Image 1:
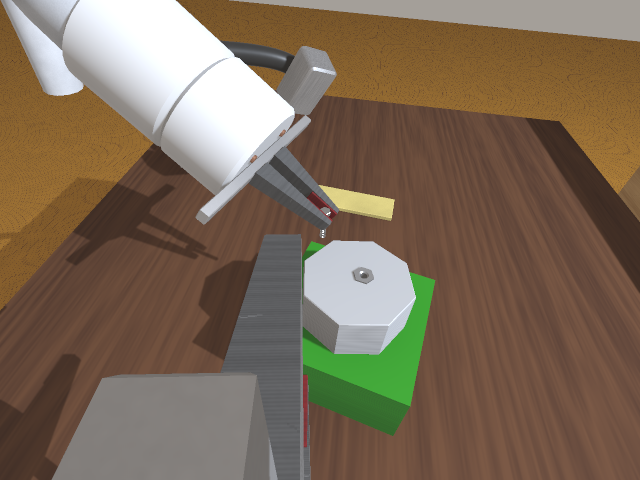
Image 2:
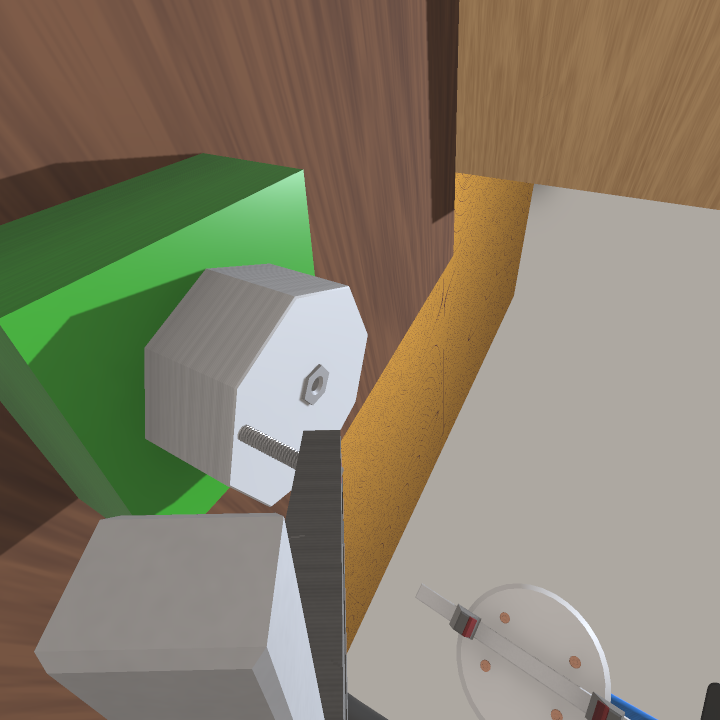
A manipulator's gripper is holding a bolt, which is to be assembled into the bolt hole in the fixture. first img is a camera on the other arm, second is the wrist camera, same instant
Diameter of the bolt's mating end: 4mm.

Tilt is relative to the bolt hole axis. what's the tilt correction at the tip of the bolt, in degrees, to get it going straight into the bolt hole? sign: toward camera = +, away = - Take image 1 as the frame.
+7°
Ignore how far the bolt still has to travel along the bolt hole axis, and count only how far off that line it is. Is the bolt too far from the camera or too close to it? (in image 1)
Too far from the camera, by 24.2 mm.
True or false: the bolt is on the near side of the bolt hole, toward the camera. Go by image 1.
False
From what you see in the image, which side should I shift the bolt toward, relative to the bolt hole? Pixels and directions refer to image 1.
The right
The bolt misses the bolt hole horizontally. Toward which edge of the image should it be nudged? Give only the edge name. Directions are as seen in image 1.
right
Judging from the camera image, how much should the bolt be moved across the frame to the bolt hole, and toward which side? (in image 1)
30.4 mm toward the right
